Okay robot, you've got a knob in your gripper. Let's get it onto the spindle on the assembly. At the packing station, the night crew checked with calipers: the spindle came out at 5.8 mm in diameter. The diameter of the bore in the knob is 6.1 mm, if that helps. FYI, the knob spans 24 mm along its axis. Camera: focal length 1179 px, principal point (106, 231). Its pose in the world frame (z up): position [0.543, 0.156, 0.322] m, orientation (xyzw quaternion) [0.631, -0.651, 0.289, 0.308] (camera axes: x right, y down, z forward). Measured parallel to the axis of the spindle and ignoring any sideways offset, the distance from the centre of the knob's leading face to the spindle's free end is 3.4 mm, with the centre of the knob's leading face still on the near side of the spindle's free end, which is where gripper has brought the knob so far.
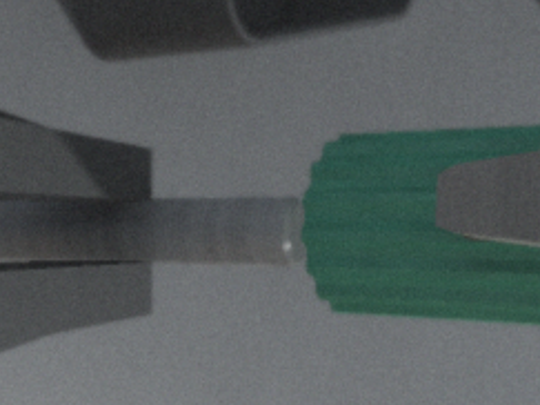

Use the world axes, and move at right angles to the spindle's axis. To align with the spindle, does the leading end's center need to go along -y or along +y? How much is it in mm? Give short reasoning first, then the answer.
Move toward the bottom of the picture ≈ 0.7 mm, along [-1.00, 0.04, 0.01]
Move to the far side ≈ -1.3 mm, along [-0.04, -0.98, -0.19]
y: 0.7 × 0.04 + -1.3 × -0.98 = 1.3 mm
Answer: +y, 1.3 mm

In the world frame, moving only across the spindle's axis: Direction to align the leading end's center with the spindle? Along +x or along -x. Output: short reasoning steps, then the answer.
Move toward the bottom of the picture ≈ 0.7 mm, along [-1.00, 0.04, 0.01]
Move to the far side ≈ -1.3 mm, along [-0.04, -0.98, -0.19]
x: 0.7 × -1.0 + -1.3 × -0.04 = -0.6 mm
Answer: -x

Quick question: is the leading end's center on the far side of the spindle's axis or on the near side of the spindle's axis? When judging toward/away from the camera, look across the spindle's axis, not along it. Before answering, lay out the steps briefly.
Leading end at (345, 224), spindle at (300, 232)
Gap along the axis ≈ 3.4 mm
Pushed straight on, it lands at (305, 224)
Its miss has a component of 5.4 px to the far side
Scale that way ≈ 4.16 px/mm
Offset = 5.4 / 4.16 = 1.3 mm
Answer: far side

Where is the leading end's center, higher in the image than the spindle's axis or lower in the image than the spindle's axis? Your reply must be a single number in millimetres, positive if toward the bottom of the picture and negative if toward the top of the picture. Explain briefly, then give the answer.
Leading end at (345, 224), spindle at (300, 232)
Gap along the axis ≈ 3.4 mm
Pushed straight on, it lands at (305, 224)
Its miss has a component of 8.2 px toward the top of the picture
Scale that way ≈ 12.08 px/mm
Offset = 8.2 / 12.08 = 0.7 mm
Answer: -0.7

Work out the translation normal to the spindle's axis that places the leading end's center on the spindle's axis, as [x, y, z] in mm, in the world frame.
[-0.6, 1.3, 0.2]

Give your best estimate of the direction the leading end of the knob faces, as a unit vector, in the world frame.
[0.00, 0.02, -1.00]

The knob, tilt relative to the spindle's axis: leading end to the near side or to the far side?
far side

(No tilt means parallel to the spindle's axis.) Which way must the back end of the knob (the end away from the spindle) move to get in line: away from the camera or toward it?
Away from the camera

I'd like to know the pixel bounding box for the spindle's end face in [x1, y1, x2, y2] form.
[290, 202, 310, 261]

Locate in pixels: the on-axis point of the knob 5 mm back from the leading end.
(402, 224)

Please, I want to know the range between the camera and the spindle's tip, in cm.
9.8 cm

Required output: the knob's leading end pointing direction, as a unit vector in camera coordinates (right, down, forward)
[-0.78, -0.01, 0.63]

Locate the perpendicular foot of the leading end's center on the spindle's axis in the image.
(340, 232)

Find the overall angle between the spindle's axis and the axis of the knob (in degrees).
10 deg
